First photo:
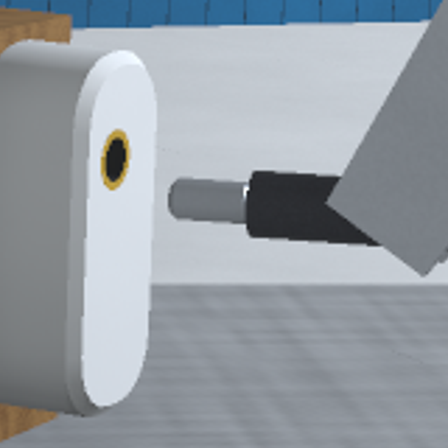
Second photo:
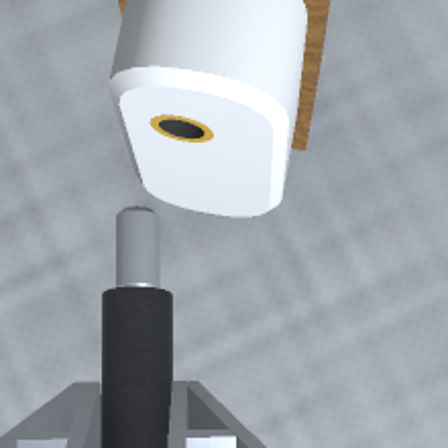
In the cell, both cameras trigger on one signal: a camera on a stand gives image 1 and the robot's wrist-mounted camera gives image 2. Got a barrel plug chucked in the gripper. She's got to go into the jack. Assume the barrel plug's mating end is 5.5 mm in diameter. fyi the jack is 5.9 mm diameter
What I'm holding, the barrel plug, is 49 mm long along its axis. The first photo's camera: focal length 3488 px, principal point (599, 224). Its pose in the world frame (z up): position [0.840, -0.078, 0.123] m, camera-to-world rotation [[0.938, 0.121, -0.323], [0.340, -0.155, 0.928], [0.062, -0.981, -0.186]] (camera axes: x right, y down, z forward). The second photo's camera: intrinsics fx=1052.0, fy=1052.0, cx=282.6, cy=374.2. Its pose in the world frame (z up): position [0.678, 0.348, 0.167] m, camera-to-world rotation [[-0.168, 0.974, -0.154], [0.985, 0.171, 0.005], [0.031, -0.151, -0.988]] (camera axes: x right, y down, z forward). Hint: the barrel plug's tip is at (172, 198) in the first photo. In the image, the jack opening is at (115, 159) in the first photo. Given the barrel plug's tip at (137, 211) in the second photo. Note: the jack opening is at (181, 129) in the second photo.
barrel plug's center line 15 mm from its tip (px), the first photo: (283, 205)
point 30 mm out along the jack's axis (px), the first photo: (321, 186)
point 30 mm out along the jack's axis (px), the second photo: (136, 360)
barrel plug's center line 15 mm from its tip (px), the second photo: (137, 326)
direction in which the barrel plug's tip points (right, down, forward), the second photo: [-0.02, -0.99, 0.17]
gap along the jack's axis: 10.5 mm
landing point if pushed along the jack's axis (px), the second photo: (153, 133)
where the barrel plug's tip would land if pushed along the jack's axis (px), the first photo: (100, 188)

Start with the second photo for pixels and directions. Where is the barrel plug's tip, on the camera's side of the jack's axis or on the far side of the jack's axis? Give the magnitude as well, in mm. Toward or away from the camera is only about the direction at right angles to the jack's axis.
far side, 3.9 mm

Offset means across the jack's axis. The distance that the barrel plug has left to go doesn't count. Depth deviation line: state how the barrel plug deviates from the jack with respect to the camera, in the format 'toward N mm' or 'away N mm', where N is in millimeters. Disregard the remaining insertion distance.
away 3.9 mm

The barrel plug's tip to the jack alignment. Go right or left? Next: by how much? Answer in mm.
right, 3.4 mm

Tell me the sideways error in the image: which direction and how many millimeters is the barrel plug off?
Left, 3.4 mm

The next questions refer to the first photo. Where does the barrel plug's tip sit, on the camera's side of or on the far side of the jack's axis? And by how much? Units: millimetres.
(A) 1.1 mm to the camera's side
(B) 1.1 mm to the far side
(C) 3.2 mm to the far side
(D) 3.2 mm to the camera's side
D
